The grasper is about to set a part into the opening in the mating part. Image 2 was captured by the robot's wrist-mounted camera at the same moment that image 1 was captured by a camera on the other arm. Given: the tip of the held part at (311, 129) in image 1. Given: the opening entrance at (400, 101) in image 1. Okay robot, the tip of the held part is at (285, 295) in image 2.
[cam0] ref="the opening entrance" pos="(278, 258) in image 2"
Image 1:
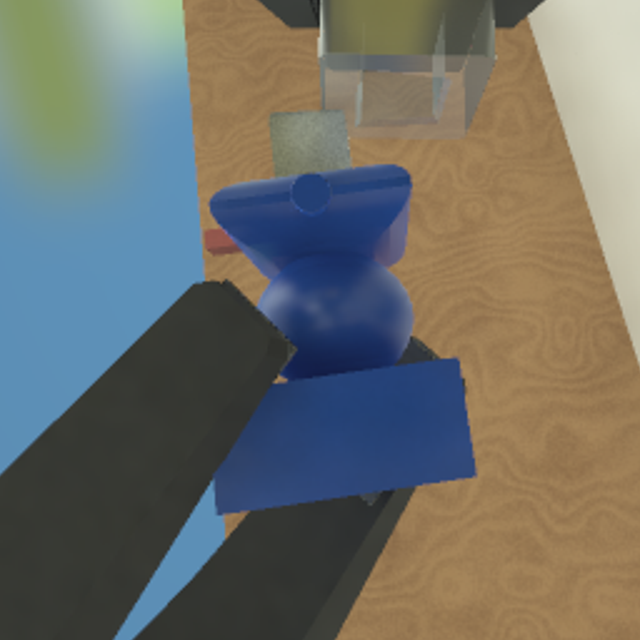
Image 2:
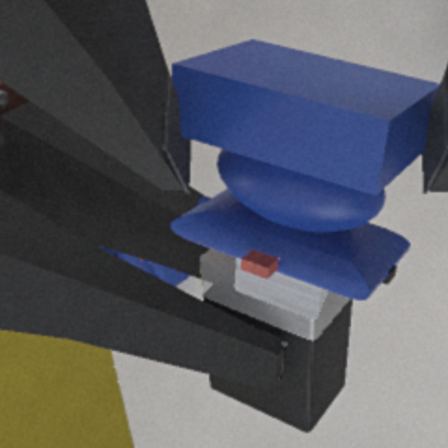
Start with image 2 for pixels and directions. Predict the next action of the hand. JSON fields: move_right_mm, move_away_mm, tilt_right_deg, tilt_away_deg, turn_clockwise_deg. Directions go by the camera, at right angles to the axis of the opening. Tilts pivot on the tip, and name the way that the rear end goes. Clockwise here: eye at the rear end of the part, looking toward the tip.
{"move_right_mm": -1.5, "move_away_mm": 14.2, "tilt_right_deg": -5, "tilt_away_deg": -6, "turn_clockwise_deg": 3}
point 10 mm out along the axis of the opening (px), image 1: (401, 178)
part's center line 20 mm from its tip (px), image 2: (295, 207)
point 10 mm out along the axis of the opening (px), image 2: (279, 220)
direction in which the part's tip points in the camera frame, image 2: [-0.11, 0.85, 0.51]
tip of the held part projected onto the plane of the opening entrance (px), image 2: (285, 299)
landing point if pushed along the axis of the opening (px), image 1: (311, 123)
